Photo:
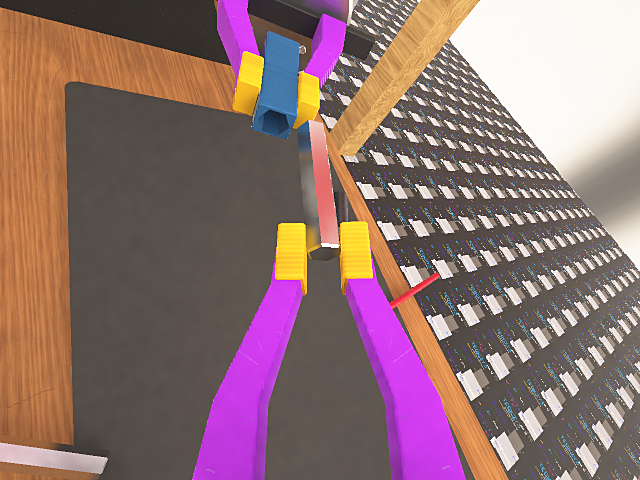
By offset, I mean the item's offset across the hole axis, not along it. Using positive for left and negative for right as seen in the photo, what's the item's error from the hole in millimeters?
-16 mm
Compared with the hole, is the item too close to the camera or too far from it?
Too far
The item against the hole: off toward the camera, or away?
away
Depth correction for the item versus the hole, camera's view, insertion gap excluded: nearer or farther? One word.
nearer
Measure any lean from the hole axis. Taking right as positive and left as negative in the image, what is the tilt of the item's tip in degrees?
-4°
